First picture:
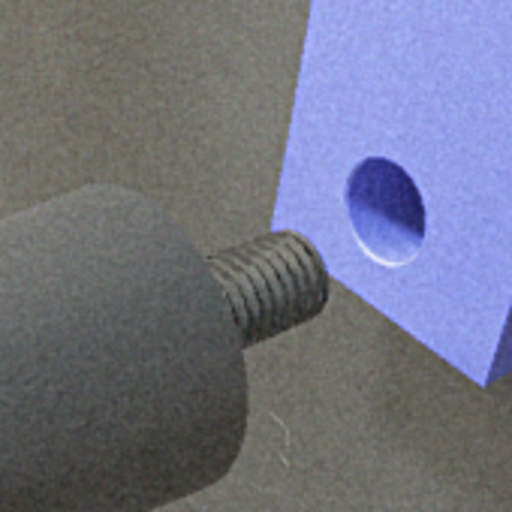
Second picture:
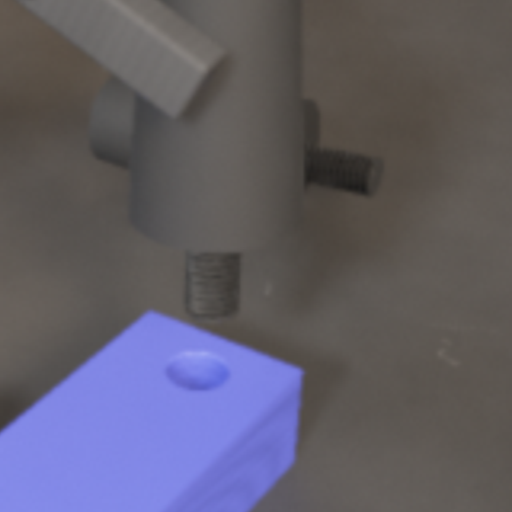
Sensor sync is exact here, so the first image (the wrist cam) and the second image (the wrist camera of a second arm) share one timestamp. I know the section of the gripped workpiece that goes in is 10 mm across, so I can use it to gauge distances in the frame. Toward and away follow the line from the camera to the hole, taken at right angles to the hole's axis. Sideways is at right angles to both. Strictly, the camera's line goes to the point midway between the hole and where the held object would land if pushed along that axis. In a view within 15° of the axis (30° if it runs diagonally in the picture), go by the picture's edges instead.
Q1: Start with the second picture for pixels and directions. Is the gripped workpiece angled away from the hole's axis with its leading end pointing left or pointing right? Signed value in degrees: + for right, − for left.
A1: 1
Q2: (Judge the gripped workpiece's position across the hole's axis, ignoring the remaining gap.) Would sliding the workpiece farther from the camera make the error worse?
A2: Yes
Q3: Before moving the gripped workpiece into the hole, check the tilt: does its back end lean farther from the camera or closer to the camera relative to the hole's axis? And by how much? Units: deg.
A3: Farther, 2°
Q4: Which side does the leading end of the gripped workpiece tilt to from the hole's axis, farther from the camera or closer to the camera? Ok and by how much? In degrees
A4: Closer, 2°
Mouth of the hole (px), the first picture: (384, 211)
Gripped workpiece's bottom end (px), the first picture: (297, 272)
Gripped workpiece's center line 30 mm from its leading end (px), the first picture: (51, 375)
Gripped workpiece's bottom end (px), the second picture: (211, 309)
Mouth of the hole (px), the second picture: (197, 370)
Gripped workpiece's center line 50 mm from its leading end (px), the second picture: (219, 46)
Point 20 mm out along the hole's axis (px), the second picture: (200, 280)
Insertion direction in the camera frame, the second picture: [0.05, 0.83, 0.56]
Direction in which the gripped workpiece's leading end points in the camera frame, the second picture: [0.05, 0.84, 0.53]
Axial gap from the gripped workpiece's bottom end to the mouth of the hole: 11.6 mm
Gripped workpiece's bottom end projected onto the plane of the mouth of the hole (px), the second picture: (209, 360)
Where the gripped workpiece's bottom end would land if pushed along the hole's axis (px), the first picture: (375, 241)
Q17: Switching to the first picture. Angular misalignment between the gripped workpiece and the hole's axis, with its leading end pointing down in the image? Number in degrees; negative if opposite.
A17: -2
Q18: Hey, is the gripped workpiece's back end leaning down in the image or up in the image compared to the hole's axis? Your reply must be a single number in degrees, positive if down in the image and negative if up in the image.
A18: 2
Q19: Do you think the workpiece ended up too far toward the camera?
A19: No
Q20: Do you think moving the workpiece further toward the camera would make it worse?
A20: No
